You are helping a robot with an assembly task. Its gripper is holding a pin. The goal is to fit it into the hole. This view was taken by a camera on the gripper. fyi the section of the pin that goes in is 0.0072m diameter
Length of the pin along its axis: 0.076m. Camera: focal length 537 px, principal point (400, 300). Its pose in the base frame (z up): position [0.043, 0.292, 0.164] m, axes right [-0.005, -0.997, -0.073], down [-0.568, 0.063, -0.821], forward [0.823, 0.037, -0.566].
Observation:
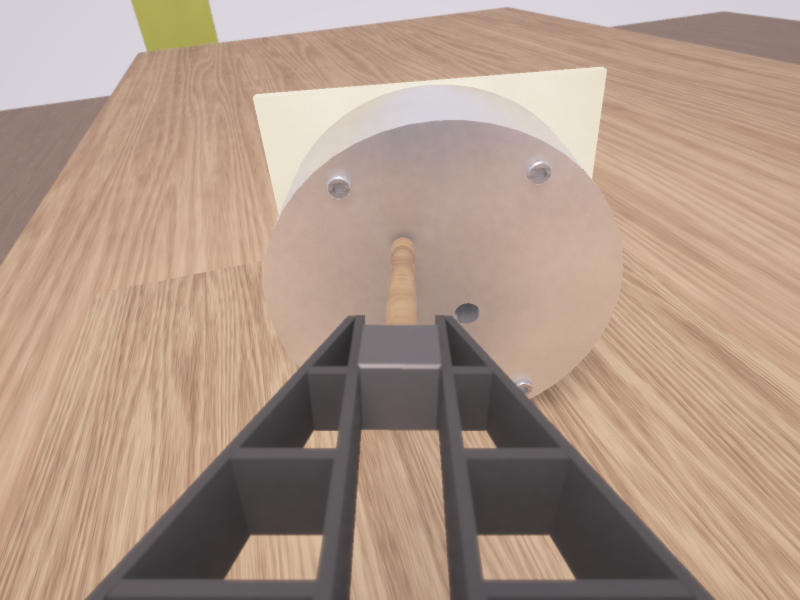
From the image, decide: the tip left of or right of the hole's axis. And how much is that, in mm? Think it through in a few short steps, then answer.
Tip at (402, 248), hole at (467, 313)
Gap along the axis ≈ 1.6 mm
Pushed straight in, it lands at (402, 246)
Its miss has a component of 55.2 px left
Scale that way ≈ 3.12 px/mm
Offset = 55.2 / 3.12 = 17.7 mm
So: 17.7 mm left
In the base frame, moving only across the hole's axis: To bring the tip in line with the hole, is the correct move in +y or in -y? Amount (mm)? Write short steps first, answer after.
Move right ≈ 17.7 mm, along [0.01, -1.00, 0.07]
Move away from the camera ≈ 28.7 mm, along [0.00, -0.07, -1.00]
y: 17.7 × -1.0 + 28.7 × -0.07 = -19.7 mm
So: 19.7 mm -y
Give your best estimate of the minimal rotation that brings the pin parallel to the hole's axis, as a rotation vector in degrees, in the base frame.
[0, -8, 1]
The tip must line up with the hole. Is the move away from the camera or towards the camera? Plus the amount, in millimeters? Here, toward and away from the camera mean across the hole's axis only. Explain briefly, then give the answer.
Tip at (402, 248), hole at (467, 313)
Gap along the axis ≈ 1.6 mm
Pushed straight in, it lands at (402, 246)
Its miss has a component of 75.0 px towards the camera
Scale that way ≈ 2.61 px/mm
Offset = 75.0 / 2.61 = 28.7 mm
So: 28.7 mm away
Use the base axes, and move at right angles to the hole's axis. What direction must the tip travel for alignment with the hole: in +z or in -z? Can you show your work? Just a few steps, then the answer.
Move right ≈ 17.7 mm, along [0.01, -1.00, 0.07]
Move away from the camera ≈ 28.7 mm, along [0.00, -0.07, -1.00]
z: 17.7 × 0.07 + 28.7 × -1.0 = -27.5 mm
So: -z
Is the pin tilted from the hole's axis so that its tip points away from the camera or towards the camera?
away
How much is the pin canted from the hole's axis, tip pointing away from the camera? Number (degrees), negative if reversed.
9
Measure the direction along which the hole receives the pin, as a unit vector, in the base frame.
[1.00, 0.01, 0.00]
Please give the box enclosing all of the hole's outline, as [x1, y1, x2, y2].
[454, 303, 479, 323]
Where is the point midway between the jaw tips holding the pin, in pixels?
(400, 335)
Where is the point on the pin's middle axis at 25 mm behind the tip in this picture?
(402, 282)
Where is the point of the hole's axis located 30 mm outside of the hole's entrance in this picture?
(479, 374)
